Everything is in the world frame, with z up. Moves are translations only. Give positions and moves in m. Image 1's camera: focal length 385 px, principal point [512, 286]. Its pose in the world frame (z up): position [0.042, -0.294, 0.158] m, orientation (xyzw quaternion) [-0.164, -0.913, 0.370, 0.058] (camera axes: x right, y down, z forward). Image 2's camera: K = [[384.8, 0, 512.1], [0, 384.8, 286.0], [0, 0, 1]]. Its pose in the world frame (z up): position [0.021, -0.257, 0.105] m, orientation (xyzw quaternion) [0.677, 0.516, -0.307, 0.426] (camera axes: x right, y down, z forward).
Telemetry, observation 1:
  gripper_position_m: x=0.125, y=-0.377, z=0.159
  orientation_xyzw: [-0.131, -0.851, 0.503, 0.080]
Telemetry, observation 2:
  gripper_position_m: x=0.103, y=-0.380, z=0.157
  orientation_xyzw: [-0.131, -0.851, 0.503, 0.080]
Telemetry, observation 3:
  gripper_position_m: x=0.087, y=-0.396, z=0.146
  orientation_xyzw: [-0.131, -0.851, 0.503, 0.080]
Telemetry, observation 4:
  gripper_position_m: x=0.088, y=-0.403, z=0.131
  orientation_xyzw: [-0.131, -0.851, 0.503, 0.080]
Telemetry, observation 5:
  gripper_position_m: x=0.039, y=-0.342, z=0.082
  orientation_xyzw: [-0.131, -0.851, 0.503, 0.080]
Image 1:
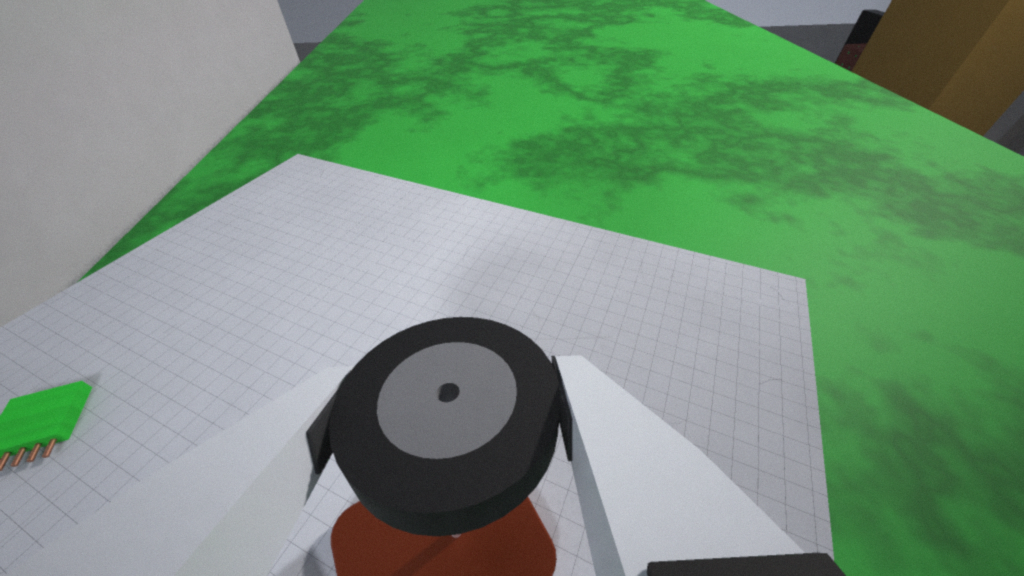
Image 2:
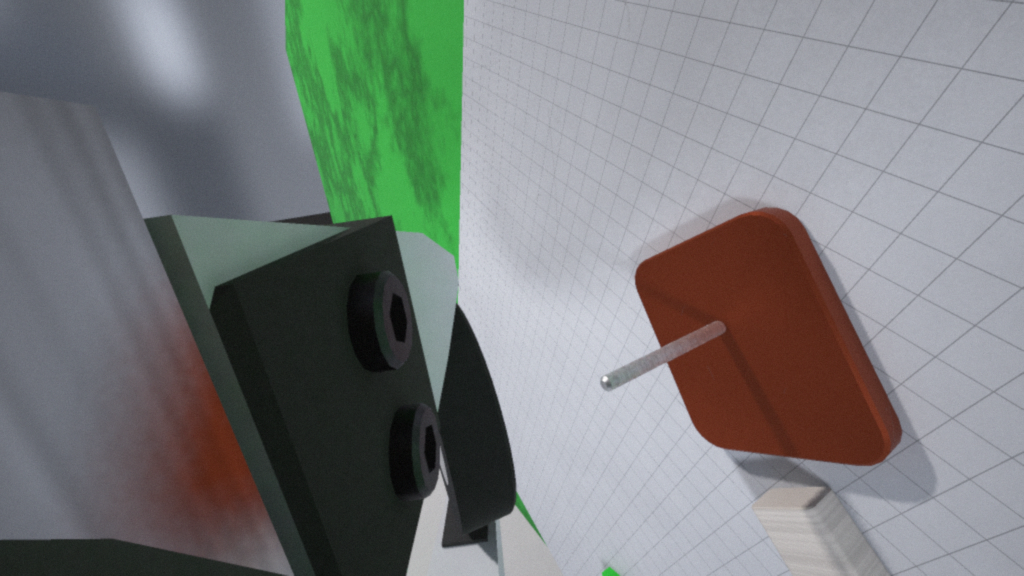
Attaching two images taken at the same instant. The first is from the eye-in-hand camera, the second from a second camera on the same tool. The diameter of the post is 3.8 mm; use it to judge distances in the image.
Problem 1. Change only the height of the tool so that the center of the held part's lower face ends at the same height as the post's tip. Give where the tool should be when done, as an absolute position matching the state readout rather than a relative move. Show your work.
Now at x=0.039, y=-0.342, z=0.082
Move by x=0.000, y=0.000, z=-0.030
x: 0.039 + 0.000 = 0.039
y: -0.342 + 0.000 = -0.342
z: 0.082 - 0.030 = 0.052
Answer: x=0.039, y=-0.342, z=0.052
